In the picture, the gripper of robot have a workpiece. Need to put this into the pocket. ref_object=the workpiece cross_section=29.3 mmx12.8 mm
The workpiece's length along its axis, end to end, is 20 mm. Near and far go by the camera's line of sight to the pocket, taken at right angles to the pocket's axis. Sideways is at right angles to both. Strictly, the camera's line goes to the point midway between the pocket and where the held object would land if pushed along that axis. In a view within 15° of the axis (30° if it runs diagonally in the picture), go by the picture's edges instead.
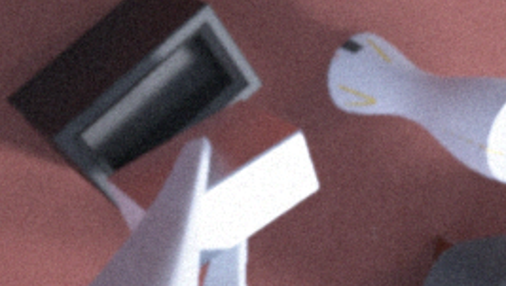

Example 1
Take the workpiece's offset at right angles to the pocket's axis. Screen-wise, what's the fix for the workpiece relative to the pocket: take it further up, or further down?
Take it further up on the screen.
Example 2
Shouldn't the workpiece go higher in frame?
Yes
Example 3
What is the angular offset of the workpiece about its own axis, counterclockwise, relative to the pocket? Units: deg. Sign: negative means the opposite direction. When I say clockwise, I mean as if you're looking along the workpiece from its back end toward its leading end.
-14
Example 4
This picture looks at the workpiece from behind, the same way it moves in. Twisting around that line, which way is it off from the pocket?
Clockwise.
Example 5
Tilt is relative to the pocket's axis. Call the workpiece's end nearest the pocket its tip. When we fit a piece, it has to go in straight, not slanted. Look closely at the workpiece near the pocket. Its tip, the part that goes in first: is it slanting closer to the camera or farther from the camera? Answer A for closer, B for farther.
A
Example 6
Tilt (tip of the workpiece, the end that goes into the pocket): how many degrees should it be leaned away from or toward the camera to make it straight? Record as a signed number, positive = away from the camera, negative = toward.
2°
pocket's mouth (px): (166, 109)
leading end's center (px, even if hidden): (186, 163)
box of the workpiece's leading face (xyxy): [107, 100, 256, 228]
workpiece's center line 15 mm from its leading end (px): (228, 193)
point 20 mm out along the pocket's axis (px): (218, 140)
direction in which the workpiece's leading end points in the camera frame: [-0.64, -0.34, 0.69]
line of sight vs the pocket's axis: 31°
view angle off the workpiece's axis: 36°
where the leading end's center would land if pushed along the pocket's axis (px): (159, 145)
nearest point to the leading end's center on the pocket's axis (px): (193, 126)
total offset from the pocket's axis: 7.3 mm
